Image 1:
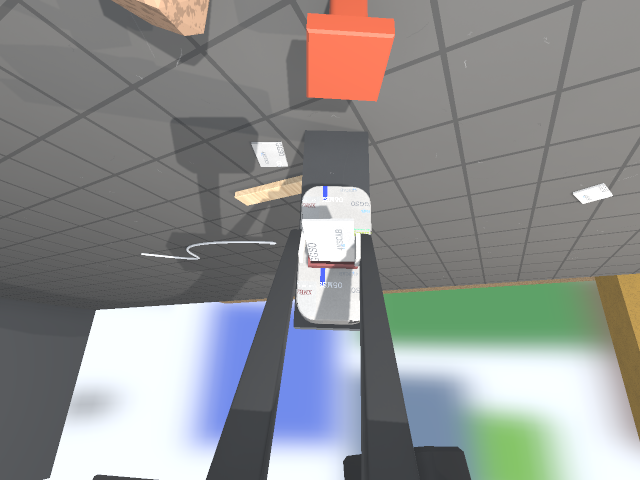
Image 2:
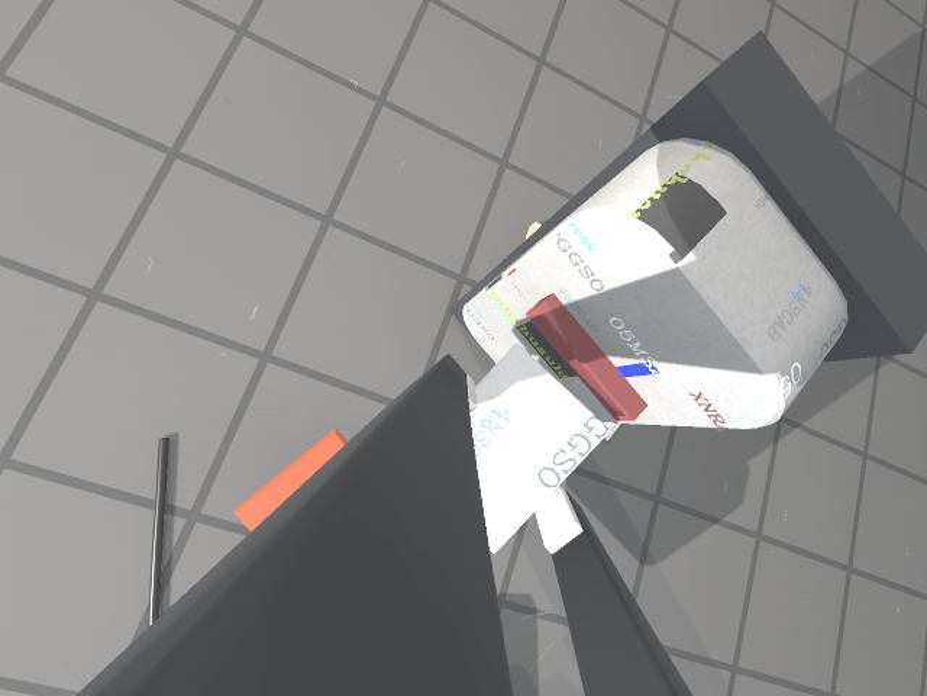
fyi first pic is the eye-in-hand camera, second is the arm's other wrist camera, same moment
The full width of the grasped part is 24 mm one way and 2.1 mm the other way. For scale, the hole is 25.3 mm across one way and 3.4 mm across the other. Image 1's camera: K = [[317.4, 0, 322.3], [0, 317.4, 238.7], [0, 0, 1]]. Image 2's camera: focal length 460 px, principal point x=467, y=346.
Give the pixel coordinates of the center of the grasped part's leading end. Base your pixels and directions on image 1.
x=332, y=259

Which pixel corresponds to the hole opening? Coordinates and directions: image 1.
x=333, y=261

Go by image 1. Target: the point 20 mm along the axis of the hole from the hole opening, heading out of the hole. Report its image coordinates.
x=334, y=249

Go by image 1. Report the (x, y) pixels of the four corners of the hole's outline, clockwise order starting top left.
x=310, y=257, x=355, y=258, x=355, y=264, x=310, y=263

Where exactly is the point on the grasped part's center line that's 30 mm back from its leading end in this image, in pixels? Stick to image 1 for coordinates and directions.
x=327, y=223

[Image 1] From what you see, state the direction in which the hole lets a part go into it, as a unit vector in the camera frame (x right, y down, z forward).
[0.00, 0.35, 0.94]

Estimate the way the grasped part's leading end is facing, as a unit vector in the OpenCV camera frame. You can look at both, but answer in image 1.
[0.10, 0.62, 0.77]

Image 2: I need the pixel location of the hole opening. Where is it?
x=578, y=366

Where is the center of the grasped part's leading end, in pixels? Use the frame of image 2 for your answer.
x=563, y=386

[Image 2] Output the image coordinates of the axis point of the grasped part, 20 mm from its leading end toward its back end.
x=490, y=465

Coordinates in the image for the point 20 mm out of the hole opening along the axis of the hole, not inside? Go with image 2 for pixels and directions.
x=506, y=441

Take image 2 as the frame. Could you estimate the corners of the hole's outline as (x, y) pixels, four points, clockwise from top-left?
x=532, y=318, x=539, y=314, x=625, y=416, x=615, y=415

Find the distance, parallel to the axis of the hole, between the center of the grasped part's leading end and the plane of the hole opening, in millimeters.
5 mm

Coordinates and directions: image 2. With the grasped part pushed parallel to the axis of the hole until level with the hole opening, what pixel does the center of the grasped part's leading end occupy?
x=582, y=367

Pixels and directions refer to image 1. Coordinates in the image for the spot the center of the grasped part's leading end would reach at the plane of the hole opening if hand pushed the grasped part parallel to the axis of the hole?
x=332, y=262

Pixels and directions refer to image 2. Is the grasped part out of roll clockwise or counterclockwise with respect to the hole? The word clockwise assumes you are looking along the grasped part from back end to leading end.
Clockwise

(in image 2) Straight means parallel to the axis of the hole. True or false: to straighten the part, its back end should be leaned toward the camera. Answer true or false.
true

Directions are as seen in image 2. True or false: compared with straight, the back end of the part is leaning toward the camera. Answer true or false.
false

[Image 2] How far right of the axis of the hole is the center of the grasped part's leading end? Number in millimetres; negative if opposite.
1
